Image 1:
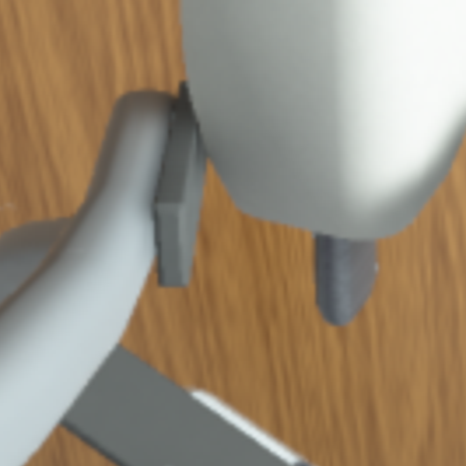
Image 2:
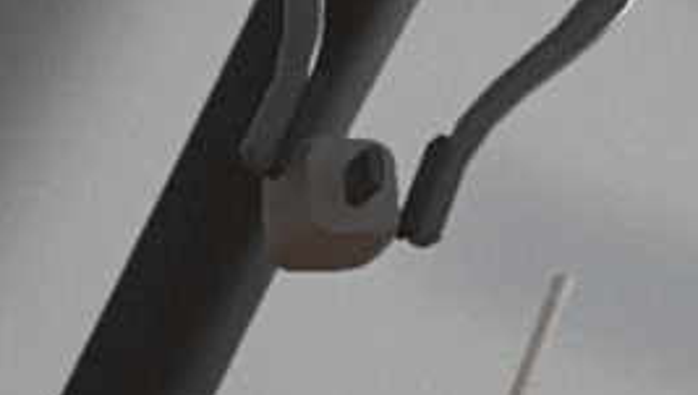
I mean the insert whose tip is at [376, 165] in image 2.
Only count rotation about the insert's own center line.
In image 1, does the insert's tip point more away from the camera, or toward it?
Away
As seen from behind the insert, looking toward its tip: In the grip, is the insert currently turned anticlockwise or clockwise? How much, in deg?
Clockwise, 26°
